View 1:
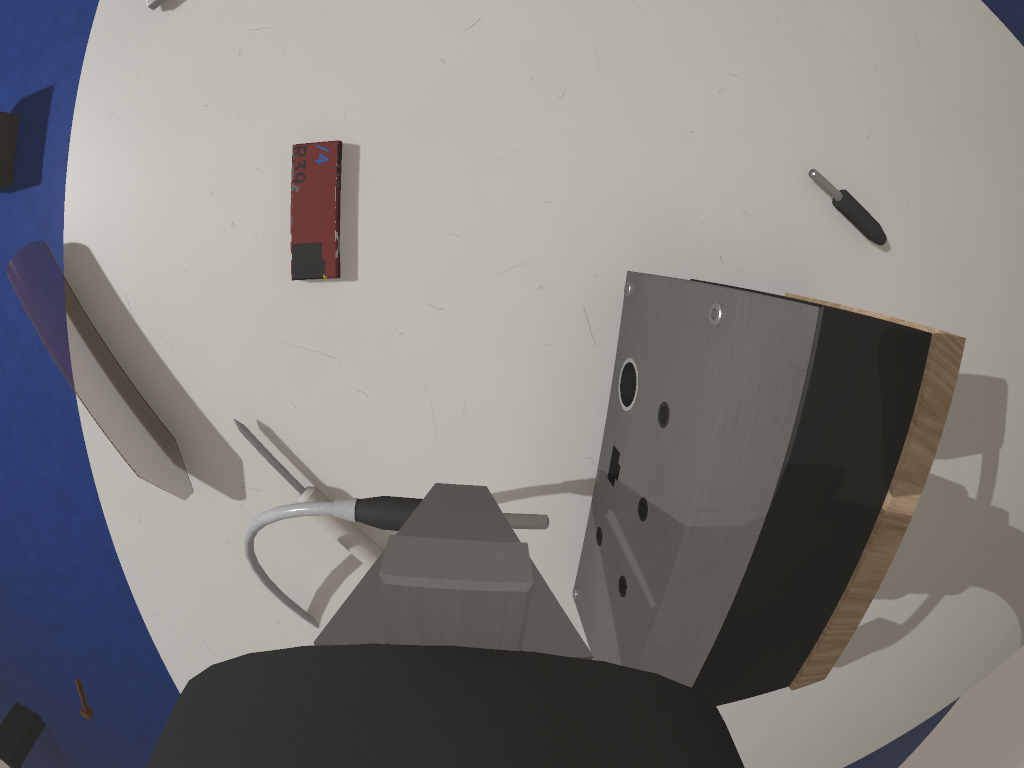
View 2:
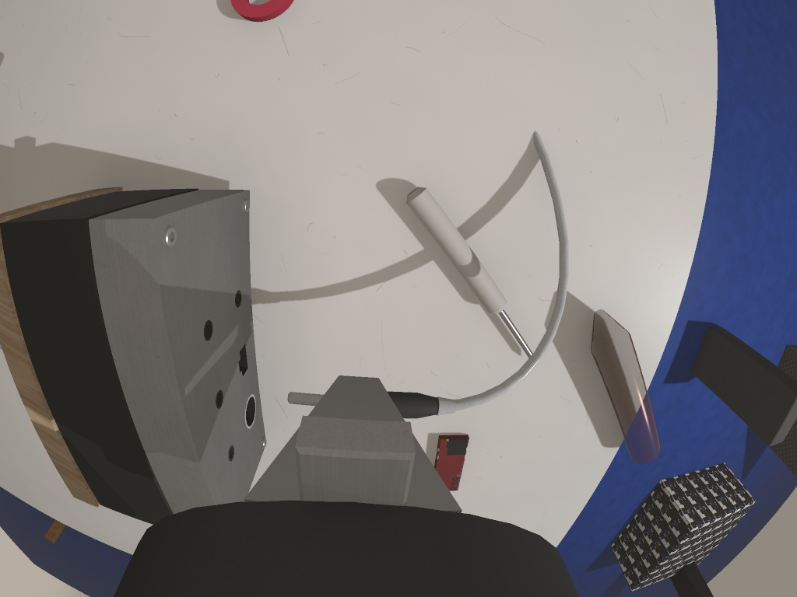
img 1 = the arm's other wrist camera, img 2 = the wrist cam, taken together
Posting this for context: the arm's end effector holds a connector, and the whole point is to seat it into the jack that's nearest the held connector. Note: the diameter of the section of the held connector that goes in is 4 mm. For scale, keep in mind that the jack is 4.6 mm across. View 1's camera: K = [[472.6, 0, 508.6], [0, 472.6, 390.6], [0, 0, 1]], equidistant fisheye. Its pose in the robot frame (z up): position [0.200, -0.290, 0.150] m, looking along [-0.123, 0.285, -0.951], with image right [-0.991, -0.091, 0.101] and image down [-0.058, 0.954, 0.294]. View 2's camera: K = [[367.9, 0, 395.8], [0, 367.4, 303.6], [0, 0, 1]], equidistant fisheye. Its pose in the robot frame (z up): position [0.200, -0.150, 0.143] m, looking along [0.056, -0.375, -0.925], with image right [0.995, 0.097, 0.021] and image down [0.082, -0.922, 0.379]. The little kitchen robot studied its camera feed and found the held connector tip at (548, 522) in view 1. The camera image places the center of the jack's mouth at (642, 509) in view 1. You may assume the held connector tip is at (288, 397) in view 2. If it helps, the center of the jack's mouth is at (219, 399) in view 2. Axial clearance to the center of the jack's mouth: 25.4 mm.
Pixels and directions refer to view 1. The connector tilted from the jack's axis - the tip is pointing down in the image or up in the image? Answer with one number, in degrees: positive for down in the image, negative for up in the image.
1
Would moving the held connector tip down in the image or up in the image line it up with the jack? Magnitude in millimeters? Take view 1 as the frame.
Up, 3.2 mm
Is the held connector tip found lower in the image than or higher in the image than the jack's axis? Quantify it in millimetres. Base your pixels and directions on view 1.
Lower, 3.2 mm
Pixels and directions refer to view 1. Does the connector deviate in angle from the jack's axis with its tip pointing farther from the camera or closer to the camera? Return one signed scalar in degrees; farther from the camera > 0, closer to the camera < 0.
-2
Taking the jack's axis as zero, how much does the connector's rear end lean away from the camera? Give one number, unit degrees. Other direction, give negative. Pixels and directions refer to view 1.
2
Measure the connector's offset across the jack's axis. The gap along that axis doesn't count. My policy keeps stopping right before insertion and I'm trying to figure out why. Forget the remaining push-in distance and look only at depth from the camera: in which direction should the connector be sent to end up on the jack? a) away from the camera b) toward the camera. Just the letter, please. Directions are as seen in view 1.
b
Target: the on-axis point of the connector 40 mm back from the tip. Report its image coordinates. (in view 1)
(392, 513)
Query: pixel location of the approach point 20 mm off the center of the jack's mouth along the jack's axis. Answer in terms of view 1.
(571, 509)
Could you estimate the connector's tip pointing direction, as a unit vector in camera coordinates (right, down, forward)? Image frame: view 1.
[0.99, 0.07, 0.09]
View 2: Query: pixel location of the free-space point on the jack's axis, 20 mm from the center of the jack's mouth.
(273, 407)
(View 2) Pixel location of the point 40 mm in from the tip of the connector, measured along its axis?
(409, 405)
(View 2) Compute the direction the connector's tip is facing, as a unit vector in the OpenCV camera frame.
[-0.99, -0.07, -0.09]
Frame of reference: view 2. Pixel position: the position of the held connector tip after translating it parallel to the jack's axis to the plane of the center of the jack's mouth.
(218, 388)
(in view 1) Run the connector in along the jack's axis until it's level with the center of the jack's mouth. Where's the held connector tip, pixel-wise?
(638, 521)
